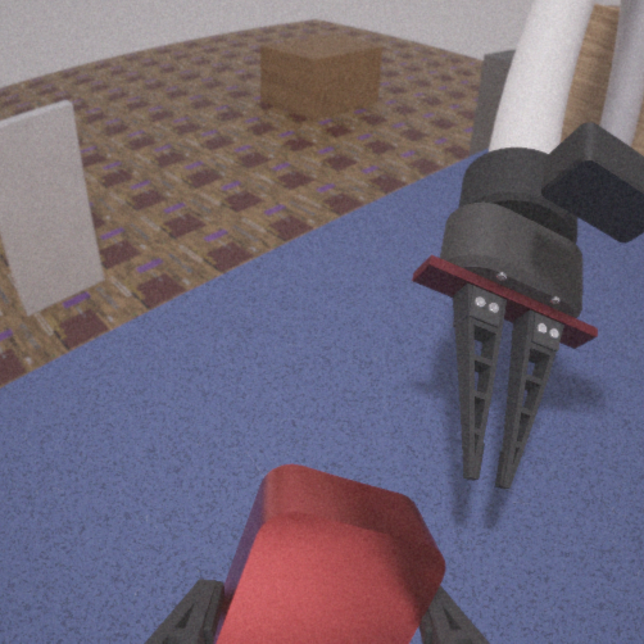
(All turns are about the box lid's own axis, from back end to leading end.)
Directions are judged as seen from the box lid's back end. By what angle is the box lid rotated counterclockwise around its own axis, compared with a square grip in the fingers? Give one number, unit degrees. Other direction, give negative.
-19
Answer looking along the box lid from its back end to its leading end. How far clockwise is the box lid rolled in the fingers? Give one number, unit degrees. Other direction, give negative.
19
